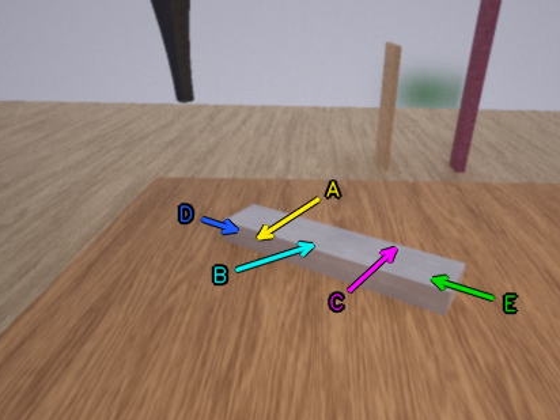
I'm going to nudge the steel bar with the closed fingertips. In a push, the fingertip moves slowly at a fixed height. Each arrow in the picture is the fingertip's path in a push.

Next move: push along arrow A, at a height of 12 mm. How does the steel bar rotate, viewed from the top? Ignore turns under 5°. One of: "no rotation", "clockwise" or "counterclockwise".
counterclockwise
